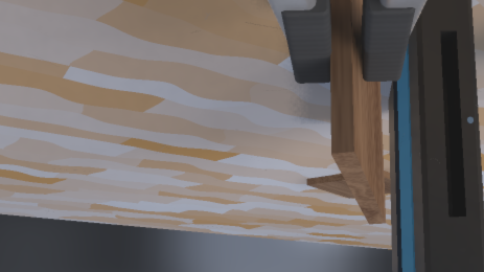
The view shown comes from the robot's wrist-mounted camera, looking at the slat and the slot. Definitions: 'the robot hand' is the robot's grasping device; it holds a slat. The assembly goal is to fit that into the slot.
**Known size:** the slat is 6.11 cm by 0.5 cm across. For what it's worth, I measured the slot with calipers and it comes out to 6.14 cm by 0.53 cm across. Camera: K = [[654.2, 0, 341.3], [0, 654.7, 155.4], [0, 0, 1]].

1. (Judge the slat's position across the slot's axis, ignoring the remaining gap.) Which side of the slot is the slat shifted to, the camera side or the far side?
The camera side, 11 mm.

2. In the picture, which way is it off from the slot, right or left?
left

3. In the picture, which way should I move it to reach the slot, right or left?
right

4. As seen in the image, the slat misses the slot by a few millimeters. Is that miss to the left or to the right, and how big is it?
To the left, 23 mm

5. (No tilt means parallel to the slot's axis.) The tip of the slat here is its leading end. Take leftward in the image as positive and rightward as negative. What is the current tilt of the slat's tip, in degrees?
-10°

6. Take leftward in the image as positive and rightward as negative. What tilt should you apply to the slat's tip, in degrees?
10°

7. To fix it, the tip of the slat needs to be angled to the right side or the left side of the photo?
It needs to be angled to the left side.

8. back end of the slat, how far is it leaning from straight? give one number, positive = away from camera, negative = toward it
+2°

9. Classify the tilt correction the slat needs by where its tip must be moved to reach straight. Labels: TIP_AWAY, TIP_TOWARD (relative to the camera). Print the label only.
TIP_AWAY
